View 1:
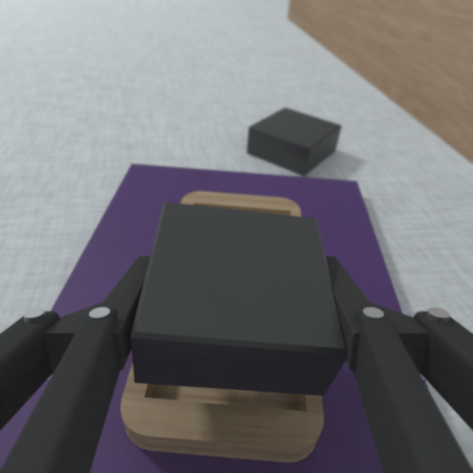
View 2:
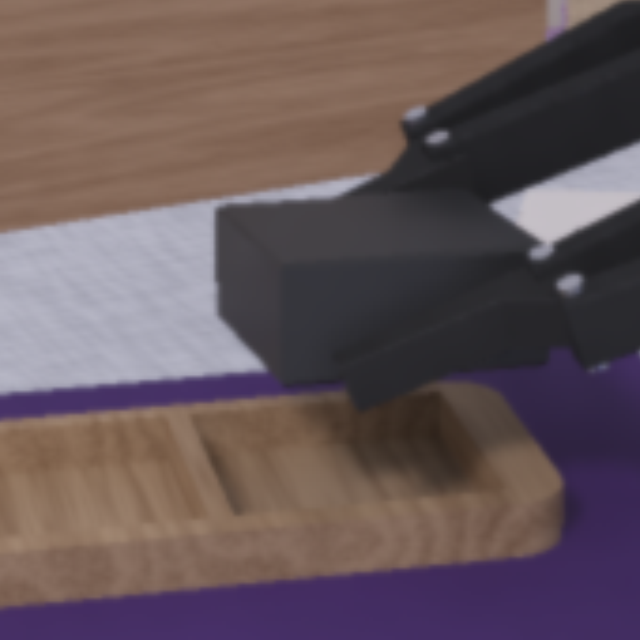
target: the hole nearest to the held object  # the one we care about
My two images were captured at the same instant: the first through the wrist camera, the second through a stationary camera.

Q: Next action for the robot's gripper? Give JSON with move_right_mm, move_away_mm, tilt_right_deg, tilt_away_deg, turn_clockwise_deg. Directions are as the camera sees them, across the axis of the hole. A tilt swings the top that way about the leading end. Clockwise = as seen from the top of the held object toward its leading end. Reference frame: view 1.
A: {"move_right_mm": 0.3, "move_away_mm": 7.0, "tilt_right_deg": -5, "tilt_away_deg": 1, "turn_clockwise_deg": 3}
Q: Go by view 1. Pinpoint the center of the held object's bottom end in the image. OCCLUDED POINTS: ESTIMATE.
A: (231, 313)
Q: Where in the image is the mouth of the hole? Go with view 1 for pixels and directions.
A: (231, 335)
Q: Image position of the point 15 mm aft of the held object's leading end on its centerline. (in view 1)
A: (238, 282)
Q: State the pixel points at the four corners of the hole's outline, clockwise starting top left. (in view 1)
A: (174, 279), (296, 289), (306, 411), (144, 397)
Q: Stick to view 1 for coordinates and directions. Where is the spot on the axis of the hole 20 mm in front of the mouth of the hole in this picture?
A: (233, 300)
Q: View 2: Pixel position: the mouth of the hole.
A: (342, 450)
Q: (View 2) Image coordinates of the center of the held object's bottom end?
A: (377, 342)
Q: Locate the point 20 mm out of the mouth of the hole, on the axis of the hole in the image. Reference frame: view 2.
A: (341, 353)
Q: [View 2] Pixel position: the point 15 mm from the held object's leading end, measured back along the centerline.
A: (377, 265)
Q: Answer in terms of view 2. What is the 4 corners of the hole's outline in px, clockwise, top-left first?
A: (188, 414), (440, 391), (507, 489), (233, 515)
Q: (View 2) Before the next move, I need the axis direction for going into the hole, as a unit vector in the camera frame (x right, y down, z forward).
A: [0.03, 0.89, 0.45]
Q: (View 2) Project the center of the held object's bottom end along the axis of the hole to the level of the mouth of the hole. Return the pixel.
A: (377, 447)
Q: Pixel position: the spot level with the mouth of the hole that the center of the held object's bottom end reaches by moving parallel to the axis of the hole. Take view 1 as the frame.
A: (229, 352)
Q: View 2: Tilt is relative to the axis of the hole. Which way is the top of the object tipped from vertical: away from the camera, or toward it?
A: away
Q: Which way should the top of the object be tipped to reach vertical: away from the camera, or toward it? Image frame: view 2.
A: toward
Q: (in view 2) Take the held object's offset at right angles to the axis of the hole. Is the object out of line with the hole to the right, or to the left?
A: right
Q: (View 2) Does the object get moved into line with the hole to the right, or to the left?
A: left
